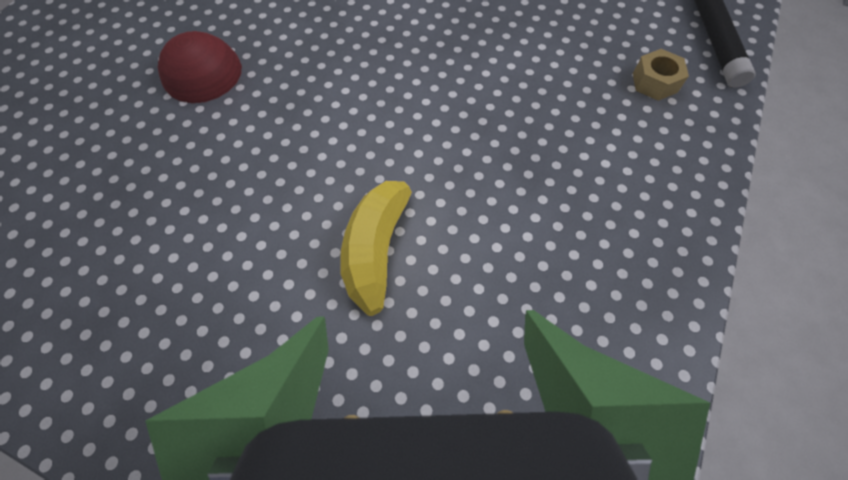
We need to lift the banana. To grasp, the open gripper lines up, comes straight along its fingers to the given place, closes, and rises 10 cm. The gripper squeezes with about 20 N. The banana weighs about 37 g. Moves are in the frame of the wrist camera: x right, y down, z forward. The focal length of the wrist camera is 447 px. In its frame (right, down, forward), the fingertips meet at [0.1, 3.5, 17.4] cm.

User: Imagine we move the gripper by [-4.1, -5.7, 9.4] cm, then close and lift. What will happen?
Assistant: The fingers miss it, and close on air.

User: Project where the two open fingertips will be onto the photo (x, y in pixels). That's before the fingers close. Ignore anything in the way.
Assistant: [293, 206] and [421, 202]

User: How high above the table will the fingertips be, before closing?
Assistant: 3.2 cm
